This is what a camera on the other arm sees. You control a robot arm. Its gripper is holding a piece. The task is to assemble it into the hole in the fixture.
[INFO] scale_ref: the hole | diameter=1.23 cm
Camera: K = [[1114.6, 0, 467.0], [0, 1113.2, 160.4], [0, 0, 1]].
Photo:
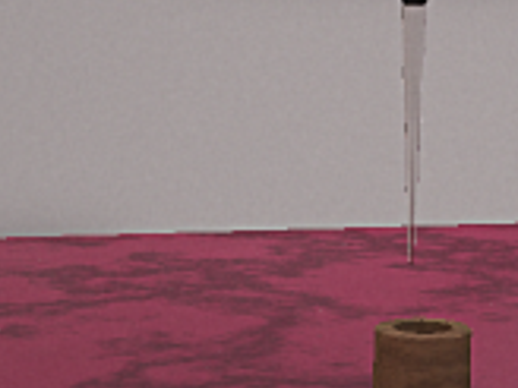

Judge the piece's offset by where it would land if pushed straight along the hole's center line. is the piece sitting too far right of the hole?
no
